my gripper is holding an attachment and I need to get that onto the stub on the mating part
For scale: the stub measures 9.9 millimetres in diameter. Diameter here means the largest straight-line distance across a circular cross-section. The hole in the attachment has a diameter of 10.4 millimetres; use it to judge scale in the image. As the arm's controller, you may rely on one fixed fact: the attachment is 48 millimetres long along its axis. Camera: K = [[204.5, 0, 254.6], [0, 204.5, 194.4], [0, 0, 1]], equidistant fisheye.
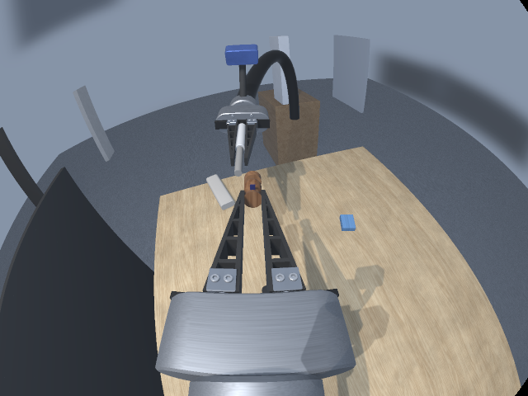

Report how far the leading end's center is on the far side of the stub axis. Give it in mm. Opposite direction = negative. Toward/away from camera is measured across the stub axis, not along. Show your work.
Leading end at (252, 178), stub at (238, 173)
Gap along the axis ≈ 5.6 mm
Pushed straight on, it lands at (252, 175)
Its miss has a component of 1.5 px farther from the camera
Scale that way ≈ 0.64 px/mm
Offset = 1.5 / 0.64 = 2.3 mm
Answer: 2.3

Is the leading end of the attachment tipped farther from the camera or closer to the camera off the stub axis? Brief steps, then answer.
If it were straight, the attachment would be seen about 39° from end-on
It's seen about 27° from end-on
Its back end leans 39 - 27 = 12° closer to the camera, so its leading end points farther from the camera
Answer: Farther

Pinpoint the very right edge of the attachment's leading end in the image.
(261, 178)

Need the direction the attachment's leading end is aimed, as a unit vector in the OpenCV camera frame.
[-0.02, -0.53, 0.85]

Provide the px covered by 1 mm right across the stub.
0.8

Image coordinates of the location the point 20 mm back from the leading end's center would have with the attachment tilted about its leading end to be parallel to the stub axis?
(252, 189)

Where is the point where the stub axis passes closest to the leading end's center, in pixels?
(237, 176)
